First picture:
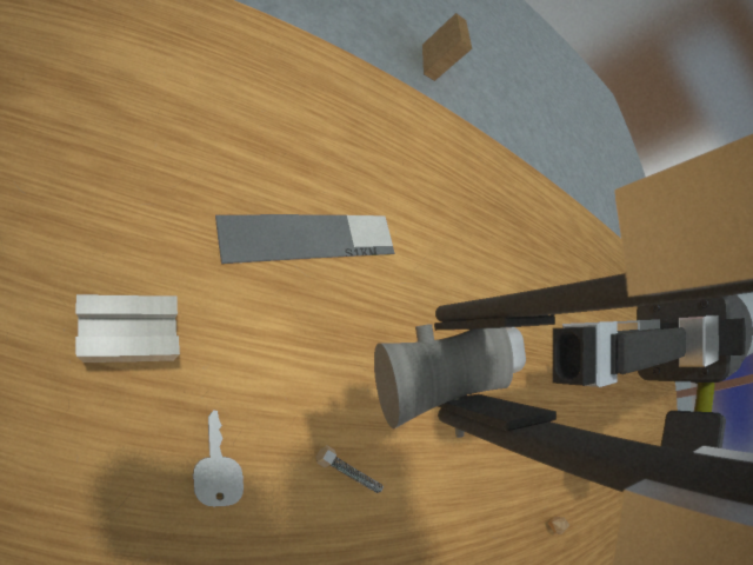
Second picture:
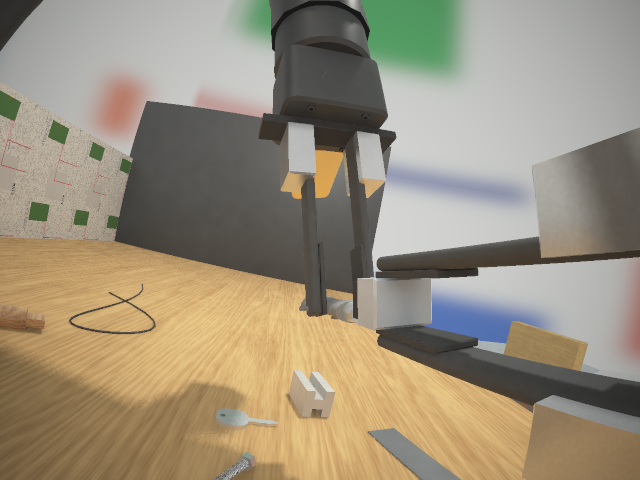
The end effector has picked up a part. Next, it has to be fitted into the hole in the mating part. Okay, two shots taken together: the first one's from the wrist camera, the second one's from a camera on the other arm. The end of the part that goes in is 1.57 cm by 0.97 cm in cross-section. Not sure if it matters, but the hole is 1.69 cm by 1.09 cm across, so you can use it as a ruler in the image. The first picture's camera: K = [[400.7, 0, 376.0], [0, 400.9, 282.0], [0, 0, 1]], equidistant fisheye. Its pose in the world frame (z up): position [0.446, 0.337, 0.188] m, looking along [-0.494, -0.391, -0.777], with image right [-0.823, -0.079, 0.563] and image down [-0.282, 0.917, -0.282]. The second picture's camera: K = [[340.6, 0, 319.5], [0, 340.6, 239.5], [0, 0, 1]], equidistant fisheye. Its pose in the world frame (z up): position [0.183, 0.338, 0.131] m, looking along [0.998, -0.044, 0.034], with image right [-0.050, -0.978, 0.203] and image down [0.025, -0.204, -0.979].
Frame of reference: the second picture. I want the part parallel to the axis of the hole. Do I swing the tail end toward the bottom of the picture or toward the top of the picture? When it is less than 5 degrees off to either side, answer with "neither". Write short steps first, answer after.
Leading end at (365, 313)
30 mm back along its center line: (335, 307)
If it were straight, that would be at (343, 307)
The difference has a component of 1.7 px toward the bottom of the picture
At about 1.82 px/mm, that's 1.7 / 1.82 = 0.9 mm
Its tail end leans asin(0.9 / 30) = 2° that way, so its leading end points toward the top of the picture
Answer: neither

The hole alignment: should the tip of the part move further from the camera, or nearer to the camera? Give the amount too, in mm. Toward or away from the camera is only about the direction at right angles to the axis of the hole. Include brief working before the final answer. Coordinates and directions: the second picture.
The second picture: leading end at (365, 313), hole at (375, 298)
The first picture: leading end at (514, 348), hole at (567, 356)
Let g be the gap along the axis, d the offset away from the second picture's camera, and s the offset downward in the second picture
s ≈ 7.2 mm
In the second picture it looks 4.0 mm out along the axis: 0.43 g - 0.9 d + 0.05 s = 4.0
In the first picture it looks 17.8 mm out along the axis: 0.57 g + 0.09 d + 0.82 s = 17.8
Solving: g = 20.0 mm, d = 5.5 mm
Answer: Nearer, 5.5 mm

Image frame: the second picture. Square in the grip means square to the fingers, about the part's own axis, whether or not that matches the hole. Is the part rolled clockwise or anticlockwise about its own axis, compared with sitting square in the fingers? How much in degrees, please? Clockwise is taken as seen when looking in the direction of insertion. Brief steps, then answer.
Across its leading end, its midline runs from (364, 322) to (365, 303)
Square in the fingers, that would run from (365, 322) to (365, 303)
So it's rolled about 1° anticlockwise
Answer: Anticlockwise, 1 degree

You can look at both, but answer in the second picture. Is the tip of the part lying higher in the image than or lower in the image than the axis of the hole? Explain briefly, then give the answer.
Leading end at (365, 313), hole at (375, 298)
Gap along the axis ≈ 20.1 mm
Pushed straight in, it lands at (384, 317)
Its miss has a component of 17.4 px toward the bottom of the picture
Scale that way ≈ 2.42 px/mm
Offset = 17.4 / 2.42 = 7.2 mm
Answer: Lower

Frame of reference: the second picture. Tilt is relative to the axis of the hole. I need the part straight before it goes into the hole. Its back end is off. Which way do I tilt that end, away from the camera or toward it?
Away from the camera.

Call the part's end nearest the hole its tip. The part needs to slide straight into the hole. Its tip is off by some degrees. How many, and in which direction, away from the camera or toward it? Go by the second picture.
9 degrees, away from the camera.
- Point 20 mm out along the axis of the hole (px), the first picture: (533, 360)
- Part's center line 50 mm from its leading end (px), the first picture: (388, 386)
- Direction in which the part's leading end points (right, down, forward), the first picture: [0.87, -0.10, 0.49]
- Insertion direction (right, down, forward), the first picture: [0.88, 0.06, 0.47]
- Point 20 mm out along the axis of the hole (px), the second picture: (357, 295)
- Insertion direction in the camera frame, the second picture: [0.27, -0.10, -0.96]
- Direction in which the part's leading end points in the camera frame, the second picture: [0.42, -0.09, -0.90]
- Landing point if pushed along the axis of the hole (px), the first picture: (549, 345)
